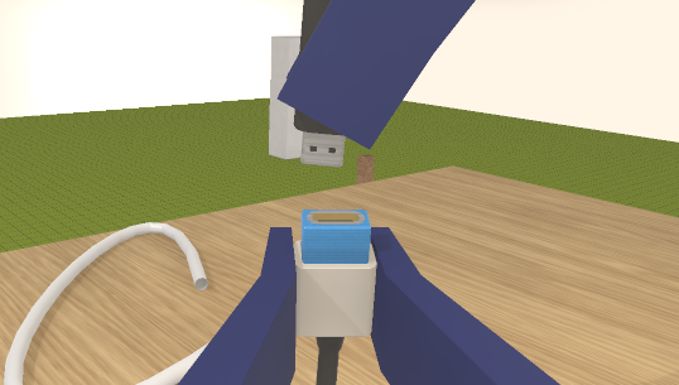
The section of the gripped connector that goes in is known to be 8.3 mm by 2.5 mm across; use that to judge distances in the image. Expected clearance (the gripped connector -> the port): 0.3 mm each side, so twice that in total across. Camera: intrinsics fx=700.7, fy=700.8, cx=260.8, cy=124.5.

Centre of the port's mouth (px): [335, 217]
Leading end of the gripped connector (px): [321, 164]
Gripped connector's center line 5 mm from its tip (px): [323, 139]
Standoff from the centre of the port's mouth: 6.4 mm
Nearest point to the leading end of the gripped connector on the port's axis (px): [337, 187]
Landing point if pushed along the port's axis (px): [320, 193]
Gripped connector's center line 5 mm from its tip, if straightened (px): [322, 141]

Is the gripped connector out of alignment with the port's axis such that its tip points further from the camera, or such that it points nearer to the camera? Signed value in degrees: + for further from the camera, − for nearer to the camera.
-10

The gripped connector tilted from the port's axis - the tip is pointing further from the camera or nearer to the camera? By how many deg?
Nearer, 10 degrees

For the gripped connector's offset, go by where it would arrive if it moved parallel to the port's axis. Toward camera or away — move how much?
9.2 mm toward the camera.

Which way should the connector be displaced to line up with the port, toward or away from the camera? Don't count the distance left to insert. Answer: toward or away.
toward

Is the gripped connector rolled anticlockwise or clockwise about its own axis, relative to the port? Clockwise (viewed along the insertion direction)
Clockwise

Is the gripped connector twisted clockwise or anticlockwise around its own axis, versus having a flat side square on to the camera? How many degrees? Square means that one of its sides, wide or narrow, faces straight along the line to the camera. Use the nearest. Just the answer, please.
0 degrees
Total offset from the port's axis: 9.8 mm
